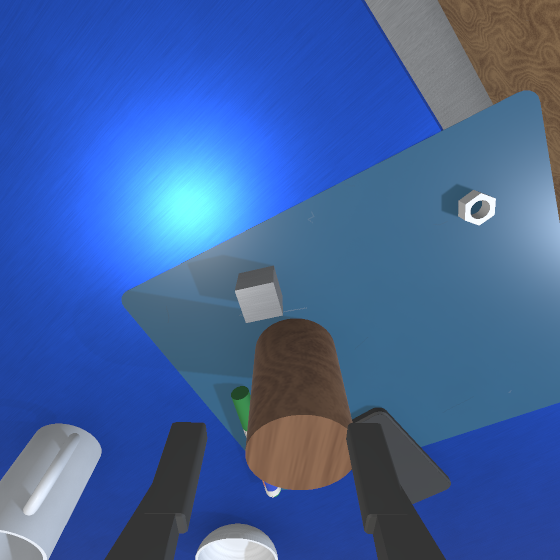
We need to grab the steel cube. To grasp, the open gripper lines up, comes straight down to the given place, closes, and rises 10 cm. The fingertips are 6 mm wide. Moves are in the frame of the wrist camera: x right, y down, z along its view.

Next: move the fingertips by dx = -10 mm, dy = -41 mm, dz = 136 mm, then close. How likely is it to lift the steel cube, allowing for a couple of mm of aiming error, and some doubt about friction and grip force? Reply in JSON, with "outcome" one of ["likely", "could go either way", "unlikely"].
{"outcome": "likely"}

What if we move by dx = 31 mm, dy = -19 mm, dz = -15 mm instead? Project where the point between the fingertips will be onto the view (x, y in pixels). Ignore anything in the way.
(382, 386)

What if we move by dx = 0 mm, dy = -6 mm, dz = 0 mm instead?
(276, 411)

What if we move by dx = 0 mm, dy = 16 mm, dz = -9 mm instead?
(276, 496)

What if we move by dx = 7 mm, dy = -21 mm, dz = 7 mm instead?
(297, 361)
